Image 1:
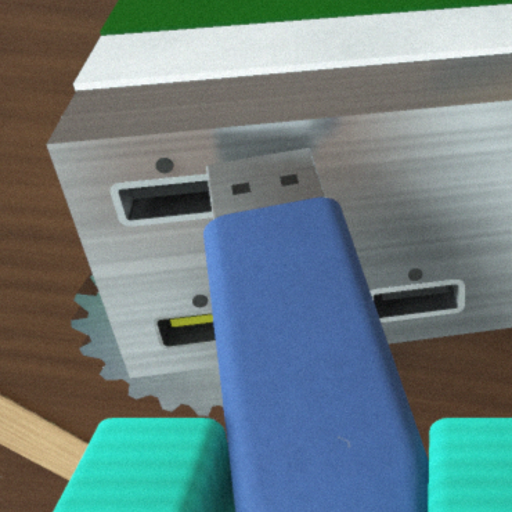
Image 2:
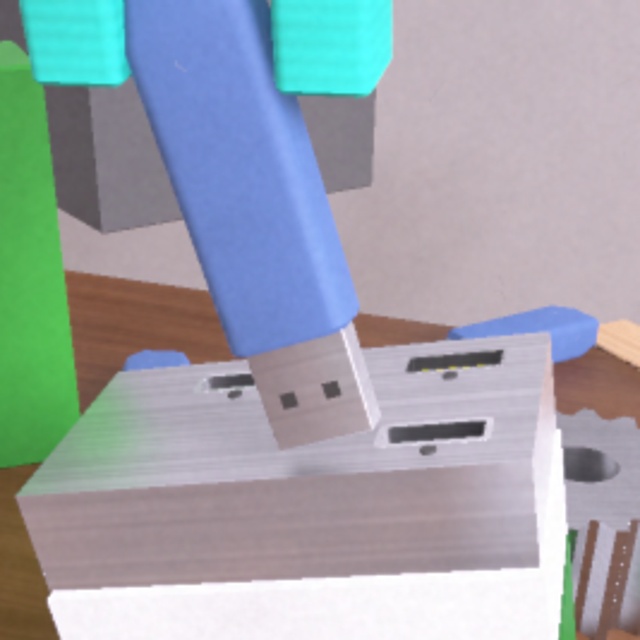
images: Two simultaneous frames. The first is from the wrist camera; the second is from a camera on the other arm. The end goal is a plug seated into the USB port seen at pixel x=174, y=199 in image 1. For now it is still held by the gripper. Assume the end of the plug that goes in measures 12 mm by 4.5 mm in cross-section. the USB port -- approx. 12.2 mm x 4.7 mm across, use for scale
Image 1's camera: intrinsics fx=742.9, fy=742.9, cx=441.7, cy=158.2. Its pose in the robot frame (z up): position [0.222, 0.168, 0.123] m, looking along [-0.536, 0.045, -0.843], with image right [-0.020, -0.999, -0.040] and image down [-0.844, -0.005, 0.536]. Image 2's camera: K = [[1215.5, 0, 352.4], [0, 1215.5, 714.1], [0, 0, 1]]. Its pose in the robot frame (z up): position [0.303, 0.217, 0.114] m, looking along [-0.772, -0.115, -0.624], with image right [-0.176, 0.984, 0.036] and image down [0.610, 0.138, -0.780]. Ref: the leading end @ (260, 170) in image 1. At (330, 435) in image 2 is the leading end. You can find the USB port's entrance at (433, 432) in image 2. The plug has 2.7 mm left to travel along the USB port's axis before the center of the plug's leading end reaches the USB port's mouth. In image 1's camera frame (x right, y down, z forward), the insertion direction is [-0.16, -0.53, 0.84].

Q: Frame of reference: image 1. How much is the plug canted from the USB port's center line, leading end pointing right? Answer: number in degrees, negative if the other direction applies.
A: -10
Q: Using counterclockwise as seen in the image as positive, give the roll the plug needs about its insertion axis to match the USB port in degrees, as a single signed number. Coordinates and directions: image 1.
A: 2
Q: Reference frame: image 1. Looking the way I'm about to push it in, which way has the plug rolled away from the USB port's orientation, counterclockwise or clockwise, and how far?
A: Clockwise, 2°.
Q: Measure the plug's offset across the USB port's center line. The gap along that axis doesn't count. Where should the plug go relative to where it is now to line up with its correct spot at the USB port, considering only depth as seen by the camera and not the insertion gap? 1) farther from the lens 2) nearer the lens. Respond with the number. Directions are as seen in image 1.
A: 1
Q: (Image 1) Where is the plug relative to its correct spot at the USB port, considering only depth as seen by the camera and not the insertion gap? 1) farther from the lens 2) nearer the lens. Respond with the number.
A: 2
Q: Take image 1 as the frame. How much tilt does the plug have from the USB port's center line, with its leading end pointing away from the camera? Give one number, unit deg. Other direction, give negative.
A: -2
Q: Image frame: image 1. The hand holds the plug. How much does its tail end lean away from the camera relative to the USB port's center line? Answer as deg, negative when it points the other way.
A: 2
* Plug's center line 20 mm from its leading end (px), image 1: (288, 289)
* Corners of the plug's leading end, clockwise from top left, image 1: (205, 163), (309, 146), (312, 176), (211, 194)
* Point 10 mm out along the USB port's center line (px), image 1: (161, 251)
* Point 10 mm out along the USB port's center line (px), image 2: (423, 350)
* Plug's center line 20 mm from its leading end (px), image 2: (273, 263)
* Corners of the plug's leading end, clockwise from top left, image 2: (288, 439), (382, 417), (374, 430), (278, 453)
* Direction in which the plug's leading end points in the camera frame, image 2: [0.30, 0.83, 0.47]
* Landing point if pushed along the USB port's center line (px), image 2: (334, 456)
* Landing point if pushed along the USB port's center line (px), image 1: (261, 158)
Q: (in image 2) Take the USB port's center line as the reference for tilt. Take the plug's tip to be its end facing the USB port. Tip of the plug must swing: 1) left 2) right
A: 1
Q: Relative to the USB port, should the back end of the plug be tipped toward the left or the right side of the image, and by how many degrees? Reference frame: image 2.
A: Toward the right side, 8 degrees
